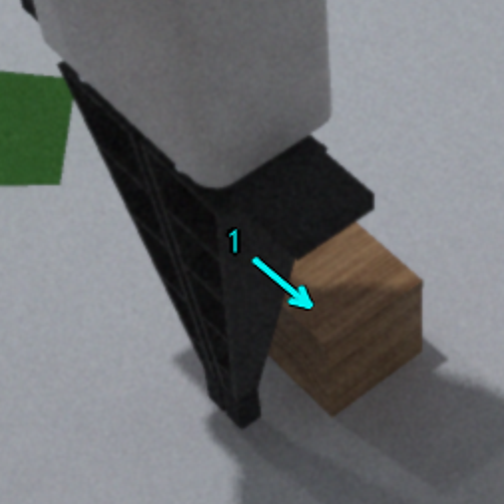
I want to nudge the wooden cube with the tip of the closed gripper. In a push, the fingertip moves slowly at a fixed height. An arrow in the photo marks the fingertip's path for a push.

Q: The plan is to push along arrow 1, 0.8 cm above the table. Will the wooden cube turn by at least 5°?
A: No
